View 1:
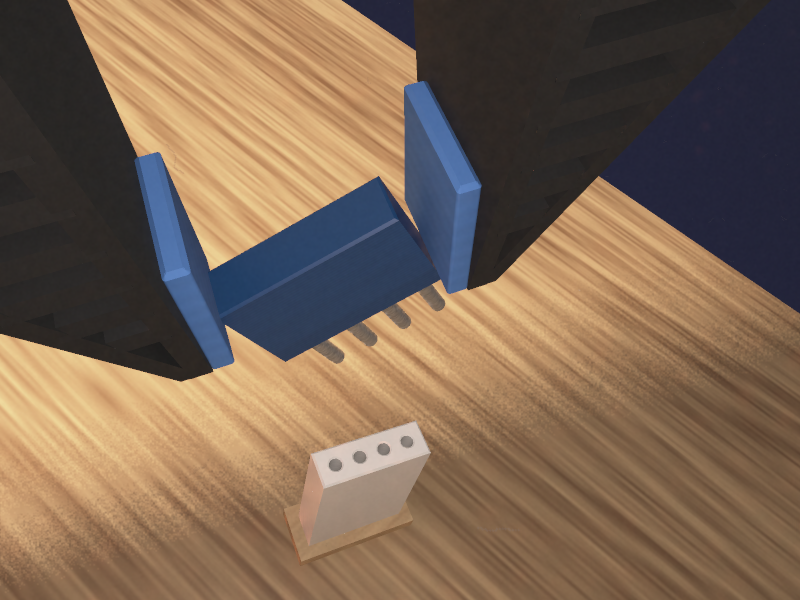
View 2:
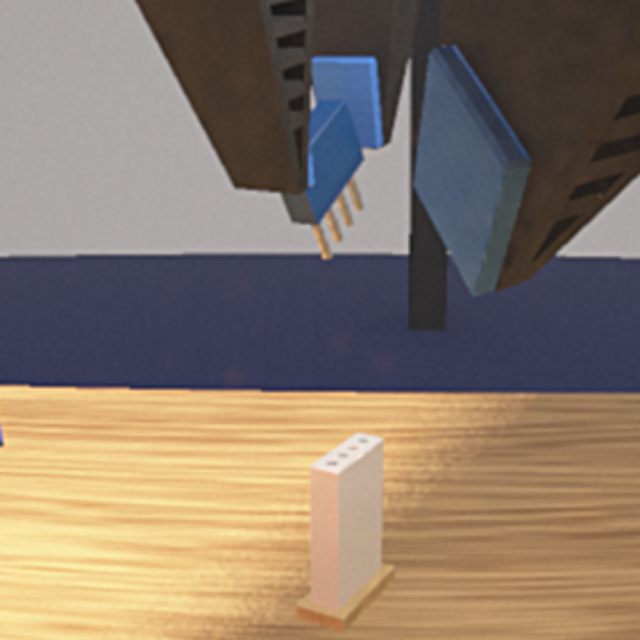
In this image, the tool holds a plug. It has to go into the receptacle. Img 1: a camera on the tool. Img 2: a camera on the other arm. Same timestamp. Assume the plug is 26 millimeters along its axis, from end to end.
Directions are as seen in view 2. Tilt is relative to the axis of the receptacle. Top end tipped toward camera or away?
toward

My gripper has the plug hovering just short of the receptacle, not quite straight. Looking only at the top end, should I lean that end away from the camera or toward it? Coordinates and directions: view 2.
Away from the camera.

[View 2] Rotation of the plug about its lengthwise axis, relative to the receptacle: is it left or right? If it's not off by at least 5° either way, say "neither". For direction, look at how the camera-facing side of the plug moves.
neither

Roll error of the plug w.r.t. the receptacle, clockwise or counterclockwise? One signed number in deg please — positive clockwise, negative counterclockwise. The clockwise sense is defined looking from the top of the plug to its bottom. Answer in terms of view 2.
+3

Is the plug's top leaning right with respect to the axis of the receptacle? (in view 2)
No

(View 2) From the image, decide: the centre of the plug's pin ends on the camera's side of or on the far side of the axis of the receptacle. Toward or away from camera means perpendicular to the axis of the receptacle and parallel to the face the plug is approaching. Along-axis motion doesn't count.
Camera's side

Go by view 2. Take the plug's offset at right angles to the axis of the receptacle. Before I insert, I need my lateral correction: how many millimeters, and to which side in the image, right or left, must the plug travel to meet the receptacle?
0.8 mm, right

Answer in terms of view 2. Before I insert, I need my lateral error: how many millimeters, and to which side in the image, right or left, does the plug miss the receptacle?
0.8 mm, left

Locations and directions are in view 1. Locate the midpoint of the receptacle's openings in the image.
x=372, y=452

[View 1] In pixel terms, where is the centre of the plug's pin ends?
x=387, y=330

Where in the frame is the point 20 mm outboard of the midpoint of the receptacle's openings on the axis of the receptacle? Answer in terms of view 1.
x=389, y=406

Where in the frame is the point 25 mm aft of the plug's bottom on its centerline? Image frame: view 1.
x=299, y=249

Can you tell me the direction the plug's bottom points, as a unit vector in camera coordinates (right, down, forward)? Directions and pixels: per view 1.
[0.35, 0.37, 0.86]

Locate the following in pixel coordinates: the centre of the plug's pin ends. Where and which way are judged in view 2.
x=344, y=231

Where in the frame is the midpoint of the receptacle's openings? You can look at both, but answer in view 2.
x=347, y=451

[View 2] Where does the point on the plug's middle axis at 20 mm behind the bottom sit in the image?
x=316, y=153

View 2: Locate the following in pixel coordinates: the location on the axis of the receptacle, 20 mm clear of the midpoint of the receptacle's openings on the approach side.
x=348, y=368

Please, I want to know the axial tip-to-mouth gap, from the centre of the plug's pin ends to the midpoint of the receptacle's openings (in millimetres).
52.4 mm

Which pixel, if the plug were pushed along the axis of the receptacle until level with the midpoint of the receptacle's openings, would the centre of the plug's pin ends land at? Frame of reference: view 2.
x=344, y=465

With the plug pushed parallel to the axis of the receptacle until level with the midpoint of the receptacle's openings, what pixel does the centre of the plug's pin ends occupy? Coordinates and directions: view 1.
x=342, y=478

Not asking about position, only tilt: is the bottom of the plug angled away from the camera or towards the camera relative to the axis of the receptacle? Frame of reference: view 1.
Away
